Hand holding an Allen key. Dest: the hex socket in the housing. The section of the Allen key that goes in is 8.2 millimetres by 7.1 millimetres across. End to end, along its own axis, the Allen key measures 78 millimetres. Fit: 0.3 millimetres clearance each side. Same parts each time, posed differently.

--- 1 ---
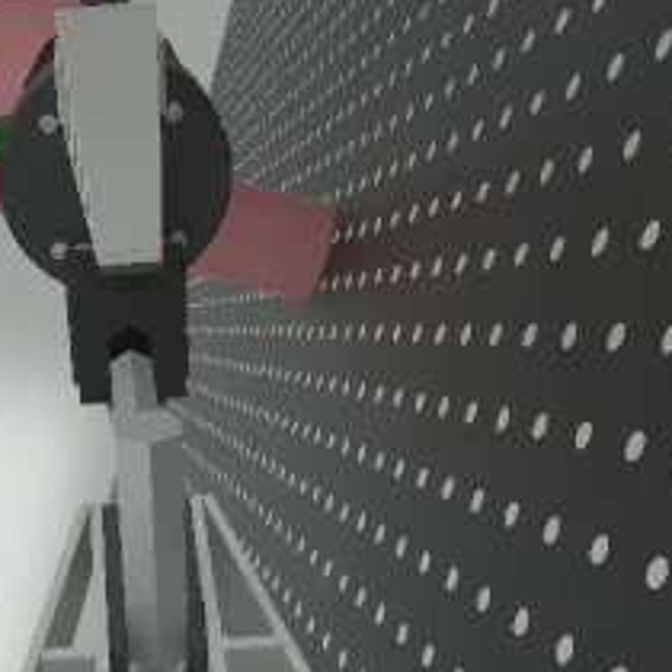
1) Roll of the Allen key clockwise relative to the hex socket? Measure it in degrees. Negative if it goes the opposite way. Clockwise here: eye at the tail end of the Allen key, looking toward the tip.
0.0
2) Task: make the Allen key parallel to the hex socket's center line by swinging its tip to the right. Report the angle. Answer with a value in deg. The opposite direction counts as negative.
-0.2
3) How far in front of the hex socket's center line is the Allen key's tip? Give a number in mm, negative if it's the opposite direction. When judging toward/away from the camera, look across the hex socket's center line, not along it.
-0.1
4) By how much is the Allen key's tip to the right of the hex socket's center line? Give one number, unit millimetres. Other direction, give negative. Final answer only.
-0.3
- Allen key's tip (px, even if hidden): (131, 370)
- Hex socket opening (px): (130, 348)

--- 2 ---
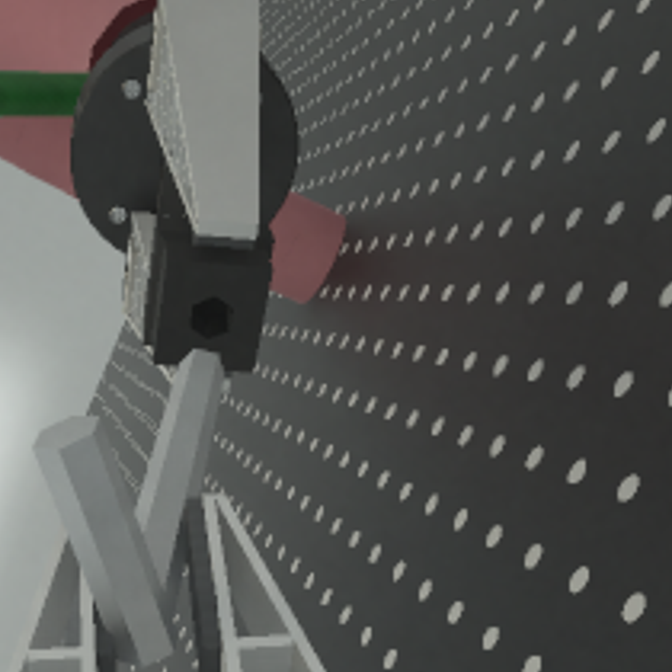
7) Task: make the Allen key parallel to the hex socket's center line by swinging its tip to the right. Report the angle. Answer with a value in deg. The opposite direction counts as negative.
-9.4
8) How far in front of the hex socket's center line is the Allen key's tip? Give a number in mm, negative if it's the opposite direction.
0.8
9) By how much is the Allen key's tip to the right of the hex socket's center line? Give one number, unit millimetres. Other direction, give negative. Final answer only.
-3.3
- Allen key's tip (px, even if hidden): (202, 368)
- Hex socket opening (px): (211, 318)

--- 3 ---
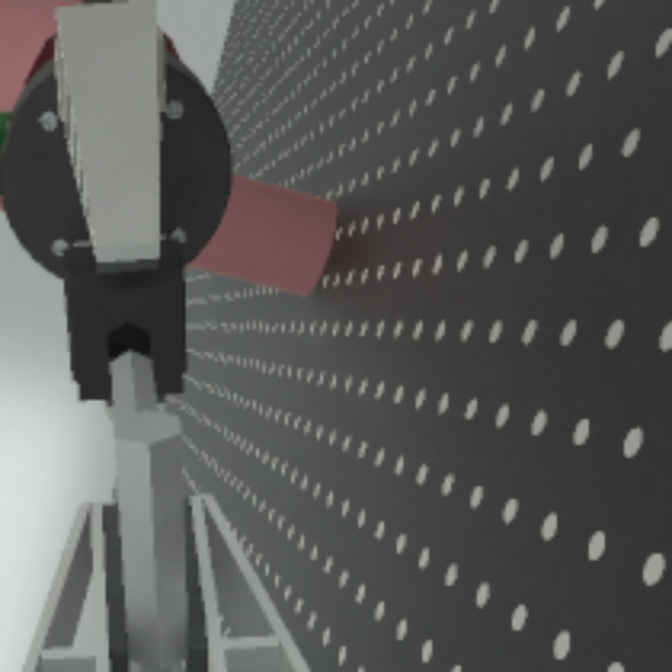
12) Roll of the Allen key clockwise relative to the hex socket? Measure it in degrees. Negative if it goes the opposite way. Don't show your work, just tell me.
0.0
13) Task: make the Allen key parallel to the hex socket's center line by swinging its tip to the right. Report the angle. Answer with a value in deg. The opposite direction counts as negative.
0.0
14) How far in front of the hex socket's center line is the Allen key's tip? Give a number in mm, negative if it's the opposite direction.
0.0
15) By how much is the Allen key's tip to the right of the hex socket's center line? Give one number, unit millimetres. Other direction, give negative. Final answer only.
0.0
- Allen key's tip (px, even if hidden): (131, 370)
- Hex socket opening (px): (128, 345)

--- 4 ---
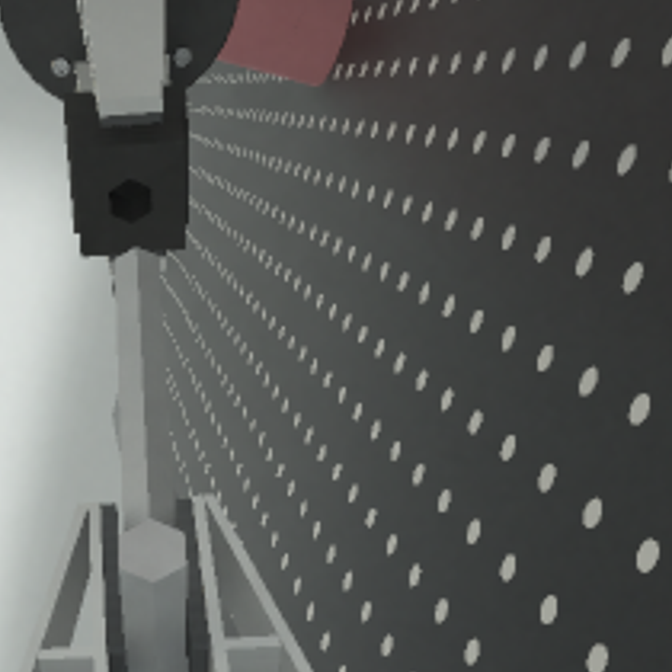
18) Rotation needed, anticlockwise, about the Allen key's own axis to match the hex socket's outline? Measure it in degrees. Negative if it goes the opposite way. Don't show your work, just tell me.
0.0
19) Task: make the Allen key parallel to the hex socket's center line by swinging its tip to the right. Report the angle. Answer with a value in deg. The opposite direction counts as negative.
-1.2
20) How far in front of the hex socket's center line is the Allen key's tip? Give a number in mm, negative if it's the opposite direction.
4.1
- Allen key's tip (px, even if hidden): (137, 265)
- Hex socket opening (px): (130, 201)

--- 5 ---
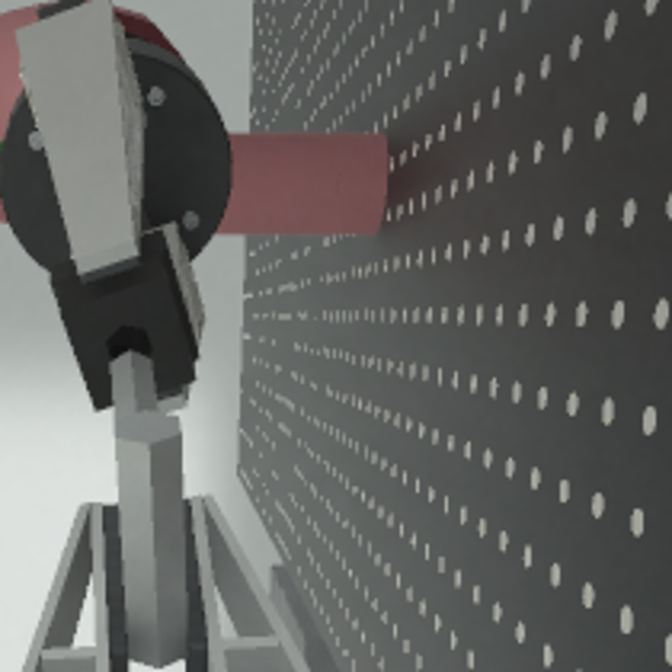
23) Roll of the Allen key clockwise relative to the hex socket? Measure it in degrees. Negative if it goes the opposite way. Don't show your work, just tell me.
14.4
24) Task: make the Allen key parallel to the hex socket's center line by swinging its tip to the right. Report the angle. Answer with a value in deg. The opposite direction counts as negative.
0.0
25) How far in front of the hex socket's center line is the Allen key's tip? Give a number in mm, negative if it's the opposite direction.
-0.1
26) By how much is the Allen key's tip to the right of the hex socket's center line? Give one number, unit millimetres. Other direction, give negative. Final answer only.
0.0
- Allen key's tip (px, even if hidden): (131, 370)
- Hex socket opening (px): (129, 346)

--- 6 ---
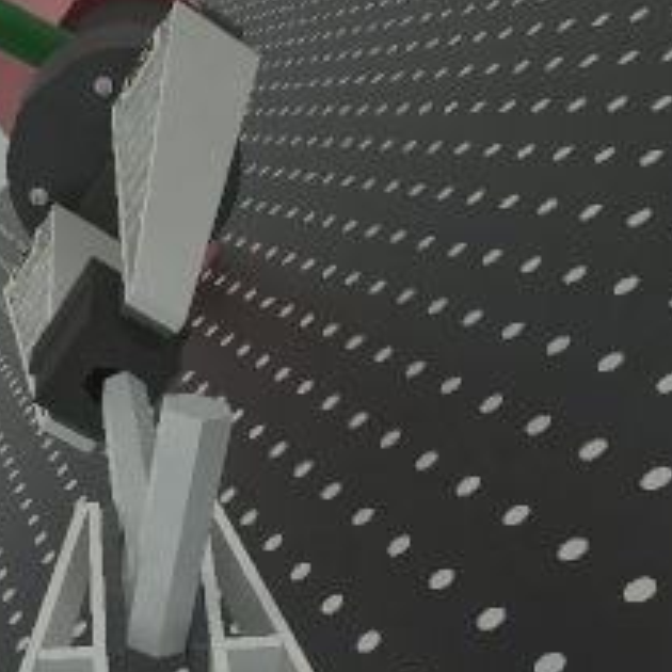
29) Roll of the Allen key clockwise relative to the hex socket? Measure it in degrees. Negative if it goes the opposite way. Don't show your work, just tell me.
-23.7
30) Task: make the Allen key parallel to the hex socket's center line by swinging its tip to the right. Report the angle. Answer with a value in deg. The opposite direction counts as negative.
4.0
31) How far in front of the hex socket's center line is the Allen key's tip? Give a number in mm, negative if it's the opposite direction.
5.2
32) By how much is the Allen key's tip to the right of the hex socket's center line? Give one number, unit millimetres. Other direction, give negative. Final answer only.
3.2
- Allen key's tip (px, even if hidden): (122, 391)
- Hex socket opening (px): (105, 385)
